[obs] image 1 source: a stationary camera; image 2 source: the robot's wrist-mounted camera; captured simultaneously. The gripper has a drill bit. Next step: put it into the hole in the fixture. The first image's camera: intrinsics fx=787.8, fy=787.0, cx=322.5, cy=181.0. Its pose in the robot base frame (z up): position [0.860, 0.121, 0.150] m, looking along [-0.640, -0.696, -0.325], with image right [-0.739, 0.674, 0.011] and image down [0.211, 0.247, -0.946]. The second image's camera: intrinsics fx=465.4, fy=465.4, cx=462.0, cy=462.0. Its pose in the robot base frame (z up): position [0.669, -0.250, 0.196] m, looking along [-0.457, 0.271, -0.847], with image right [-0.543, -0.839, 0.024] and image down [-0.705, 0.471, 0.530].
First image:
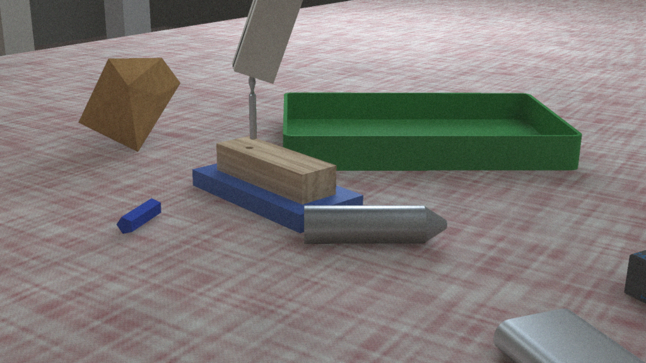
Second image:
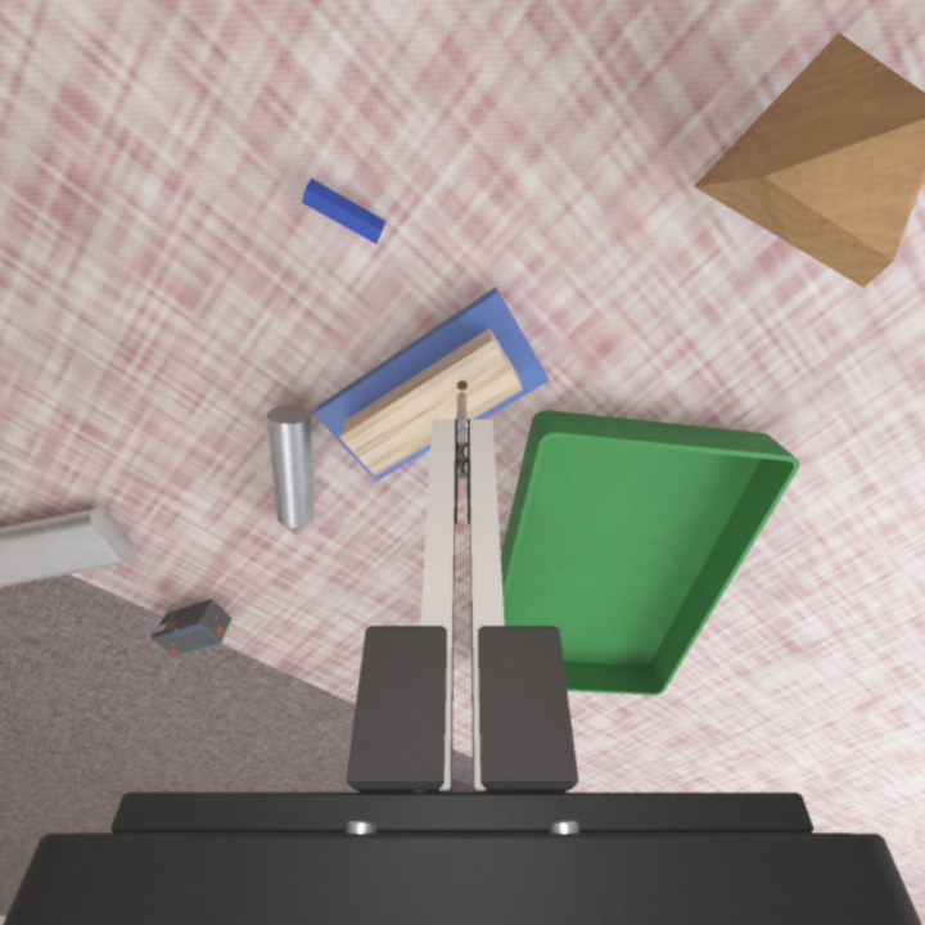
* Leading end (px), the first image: (253, 138)
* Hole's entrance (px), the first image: (249, 147)
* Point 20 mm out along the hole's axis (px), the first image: (248, 112)
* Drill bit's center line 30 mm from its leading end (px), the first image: (252, 85)
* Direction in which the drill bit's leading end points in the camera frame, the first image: [-0.01, 0.94, 0.35]
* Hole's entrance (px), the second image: (462, 385)
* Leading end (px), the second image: (461, 396)
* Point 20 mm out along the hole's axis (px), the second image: (463, 407)
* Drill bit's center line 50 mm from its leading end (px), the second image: (461, 465)
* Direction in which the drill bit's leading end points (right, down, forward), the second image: [0.00, -0.52, 0.85]
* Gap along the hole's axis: 5.1 mm
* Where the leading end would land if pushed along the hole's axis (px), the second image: (461, 390)
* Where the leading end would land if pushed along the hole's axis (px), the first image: (253, 147)
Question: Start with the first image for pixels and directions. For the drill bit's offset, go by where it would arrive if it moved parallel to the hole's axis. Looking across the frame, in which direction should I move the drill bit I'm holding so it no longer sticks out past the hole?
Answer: To the left.
